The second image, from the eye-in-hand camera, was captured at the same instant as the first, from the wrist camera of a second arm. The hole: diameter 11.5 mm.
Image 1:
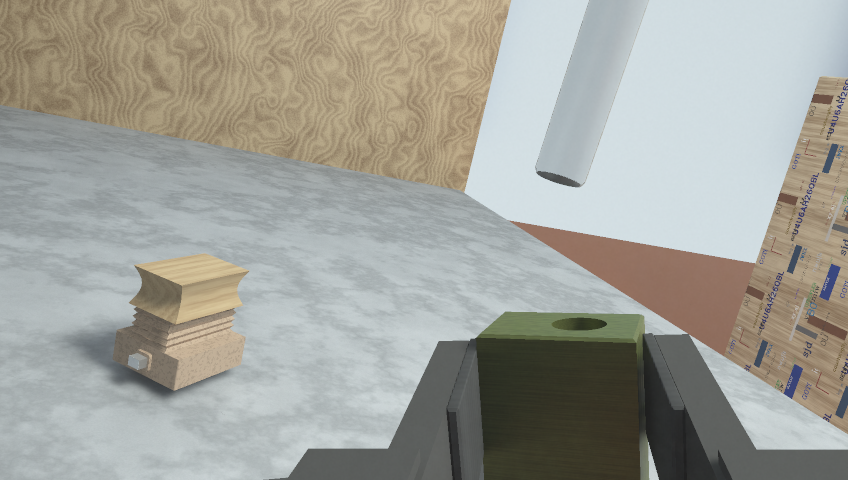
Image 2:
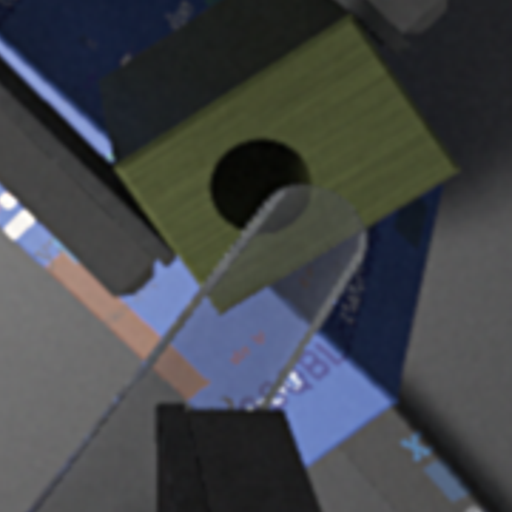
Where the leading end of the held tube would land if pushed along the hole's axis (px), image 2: (277, 167)
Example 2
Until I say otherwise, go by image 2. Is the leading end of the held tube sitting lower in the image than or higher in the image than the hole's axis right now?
Higher
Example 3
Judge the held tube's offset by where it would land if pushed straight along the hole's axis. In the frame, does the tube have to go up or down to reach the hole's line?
It has to go down in the frame.
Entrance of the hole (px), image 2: (260, 186)
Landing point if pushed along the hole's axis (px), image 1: (564, 324)
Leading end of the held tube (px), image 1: (558, 179)
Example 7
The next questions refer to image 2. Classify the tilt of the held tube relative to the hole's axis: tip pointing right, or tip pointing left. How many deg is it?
Right, 20°
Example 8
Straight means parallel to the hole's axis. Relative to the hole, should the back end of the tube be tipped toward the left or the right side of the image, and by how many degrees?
Toward the right side, 20 degrees
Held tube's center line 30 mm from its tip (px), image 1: (607, 32)
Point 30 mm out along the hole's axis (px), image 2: (292, 251)
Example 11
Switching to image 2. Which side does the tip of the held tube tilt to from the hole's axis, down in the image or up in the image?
Up
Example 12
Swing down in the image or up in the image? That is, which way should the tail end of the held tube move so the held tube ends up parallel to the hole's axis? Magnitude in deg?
Up, 9°
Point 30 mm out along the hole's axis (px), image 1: (573, 181)
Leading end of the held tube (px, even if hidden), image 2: (312, 231)
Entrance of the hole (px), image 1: (578, 323)
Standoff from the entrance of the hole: 30.7 mm
